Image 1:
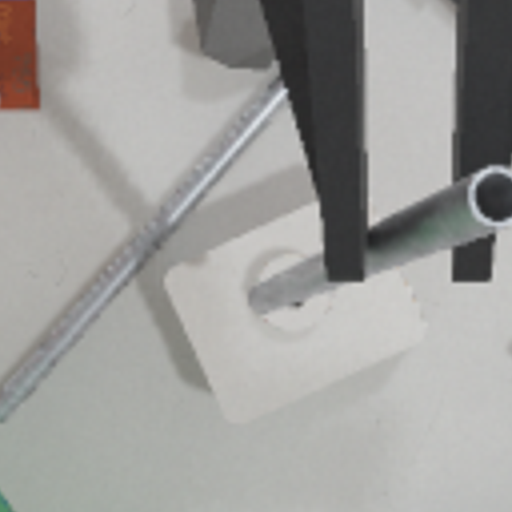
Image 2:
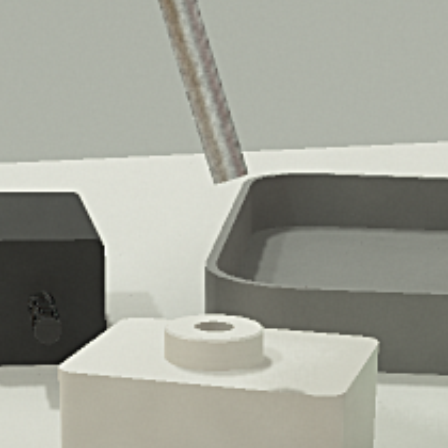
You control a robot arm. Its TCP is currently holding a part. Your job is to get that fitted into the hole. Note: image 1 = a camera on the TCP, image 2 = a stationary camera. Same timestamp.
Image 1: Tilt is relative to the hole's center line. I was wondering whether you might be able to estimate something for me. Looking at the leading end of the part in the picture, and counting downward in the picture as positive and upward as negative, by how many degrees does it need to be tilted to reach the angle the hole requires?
-7°
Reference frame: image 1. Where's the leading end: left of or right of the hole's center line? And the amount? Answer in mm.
3.3 mm left
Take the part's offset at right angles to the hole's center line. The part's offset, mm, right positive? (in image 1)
-3.3 mm
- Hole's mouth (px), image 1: [292, 293]
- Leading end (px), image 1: [262, 298]
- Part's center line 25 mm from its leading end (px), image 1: [287, 288]
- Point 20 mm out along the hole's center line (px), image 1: [282, 296]
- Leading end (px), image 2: [231, 179]
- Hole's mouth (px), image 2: [214, 326]
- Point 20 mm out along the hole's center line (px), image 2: [215, 212]
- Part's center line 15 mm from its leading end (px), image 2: [204, 90]
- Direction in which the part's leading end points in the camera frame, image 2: [0.28, 0.92, 0.26]
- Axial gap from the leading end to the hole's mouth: 26.0 mm
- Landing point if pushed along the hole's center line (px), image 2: [229, 329]
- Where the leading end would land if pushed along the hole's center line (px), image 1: [277, 294]
